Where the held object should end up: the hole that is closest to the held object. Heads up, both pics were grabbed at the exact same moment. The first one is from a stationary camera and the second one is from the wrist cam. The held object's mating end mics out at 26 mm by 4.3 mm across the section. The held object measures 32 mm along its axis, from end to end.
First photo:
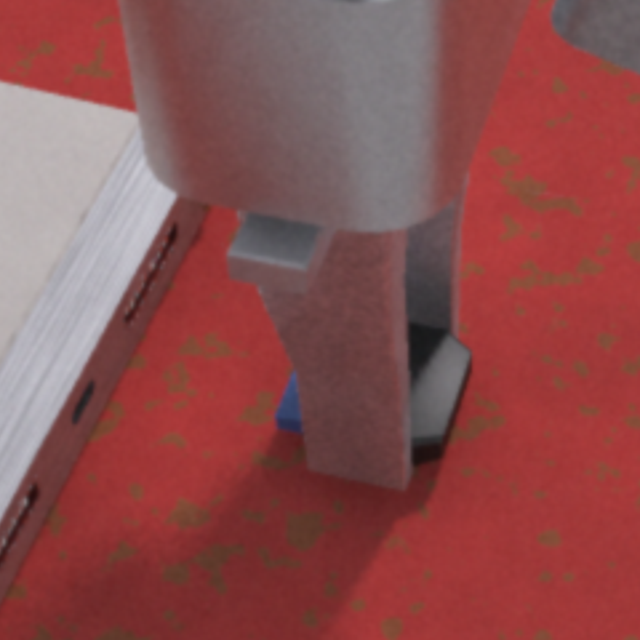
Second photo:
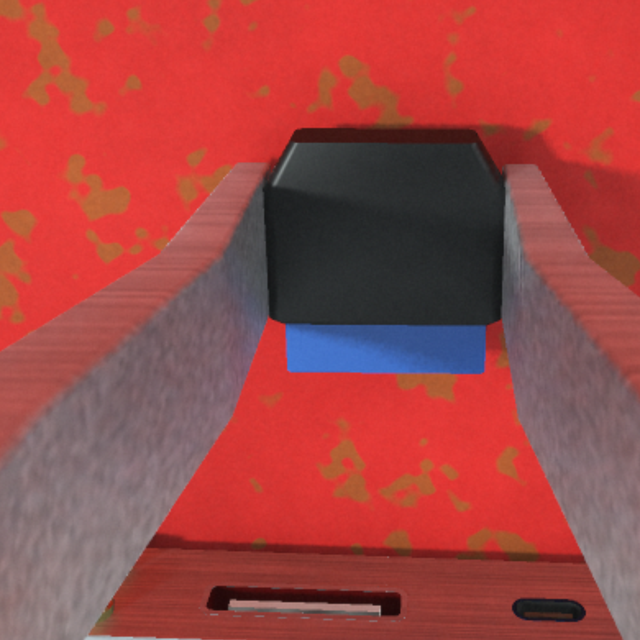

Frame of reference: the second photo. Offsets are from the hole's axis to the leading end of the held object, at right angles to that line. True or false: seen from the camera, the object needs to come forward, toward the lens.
True
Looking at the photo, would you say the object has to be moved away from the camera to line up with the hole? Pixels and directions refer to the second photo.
No
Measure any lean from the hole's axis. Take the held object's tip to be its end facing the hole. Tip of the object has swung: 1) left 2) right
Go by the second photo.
2
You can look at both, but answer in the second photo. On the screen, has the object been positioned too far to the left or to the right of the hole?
It has been positioned too far to the right.
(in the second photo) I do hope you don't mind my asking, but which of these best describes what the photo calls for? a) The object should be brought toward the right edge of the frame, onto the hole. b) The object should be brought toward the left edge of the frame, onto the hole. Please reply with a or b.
b
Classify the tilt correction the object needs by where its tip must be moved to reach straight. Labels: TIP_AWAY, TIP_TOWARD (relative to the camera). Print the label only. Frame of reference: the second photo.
TIP_TOWARD
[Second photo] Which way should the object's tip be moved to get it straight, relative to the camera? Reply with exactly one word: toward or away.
toward
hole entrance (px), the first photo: [151, 274]
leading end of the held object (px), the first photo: [296, 370]
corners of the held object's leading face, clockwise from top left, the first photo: [316, 314], [317, 328], [275, 429], [274, 415]
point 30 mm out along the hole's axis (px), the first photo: [296, 310]
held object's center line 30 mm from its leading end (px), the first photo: [448, 402]
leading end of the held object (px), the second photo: [386, 365]
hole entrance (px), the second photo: [304, 601]
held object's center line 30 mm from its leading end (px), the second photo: [384, 149]
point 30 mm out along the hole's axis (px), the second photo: [304, 406]
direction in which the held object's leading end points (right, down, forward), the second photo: [0.00, 0.95, 0.31]
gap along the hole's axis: 33.5 mm
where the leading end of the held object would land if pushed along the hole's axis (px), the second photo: [381, 578]
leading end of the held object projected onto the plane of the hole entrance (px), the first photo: [134, 329]
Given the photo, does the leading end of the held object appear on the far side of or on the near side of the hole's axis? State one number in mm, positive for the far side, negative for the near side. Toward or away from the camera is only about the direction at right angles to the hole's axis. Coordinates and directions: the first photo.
-2.3
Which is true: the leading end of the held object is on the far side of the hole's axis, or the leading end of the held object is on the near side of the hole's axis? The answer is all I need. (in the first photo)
near side
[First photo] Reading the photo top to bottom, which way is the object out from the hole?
Toward the bottom
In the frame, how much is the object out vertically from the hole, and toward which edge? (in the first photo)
11.3 mm, toward the bottom edge
